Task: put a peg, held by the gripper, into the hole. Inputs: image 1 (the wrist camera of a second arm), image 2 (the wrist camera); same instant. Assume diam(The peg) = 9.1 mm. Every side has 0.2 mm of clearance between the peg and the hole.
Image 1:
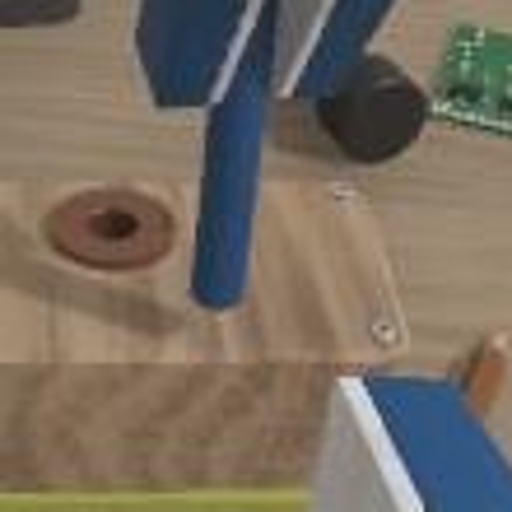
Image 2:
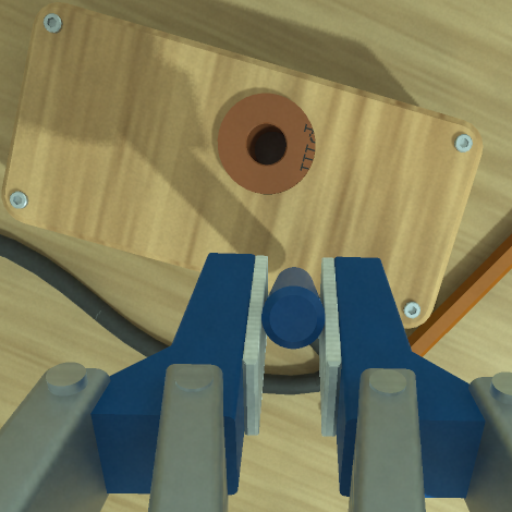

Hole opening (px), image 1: (112, 223)
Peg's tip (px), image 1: (215, 299)
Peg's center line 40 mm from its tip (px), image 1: (240, 83)
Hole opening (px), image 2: (266, 144)
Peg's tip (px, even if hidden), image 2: (294, 286)
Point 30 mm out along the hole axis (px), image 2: (252, 131)
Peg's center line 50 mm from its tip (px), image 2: (293, 307)
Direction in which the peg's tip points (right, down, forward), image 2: [-0.04, -0.13, 0.99]
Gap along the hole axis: 6.1 mm
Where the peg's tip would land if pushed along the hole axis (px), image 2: (295, 282)
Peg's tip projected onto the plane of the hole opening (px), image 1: (213, 327)

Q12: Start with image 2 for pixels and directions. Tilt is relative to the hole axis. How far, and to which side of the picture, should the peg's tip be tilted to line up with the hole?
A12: 3° to the right

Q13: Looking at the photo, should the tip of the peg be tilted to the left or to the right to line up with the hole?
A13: To the right.

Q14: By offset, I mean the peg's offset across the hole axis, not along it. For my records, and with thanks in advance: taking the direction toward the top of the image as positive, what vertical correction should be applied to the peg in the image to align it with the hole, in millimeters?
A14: +33.0 mm

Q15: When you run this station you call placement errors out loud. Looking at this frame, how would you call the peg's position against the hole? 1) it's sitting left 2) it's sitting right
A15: 2

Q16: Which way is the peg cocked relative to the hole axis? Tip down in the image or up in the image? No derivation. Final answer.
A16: Down

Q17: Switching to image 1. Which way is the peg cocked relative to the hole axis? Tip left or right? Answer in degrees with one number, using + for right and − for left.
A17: -1
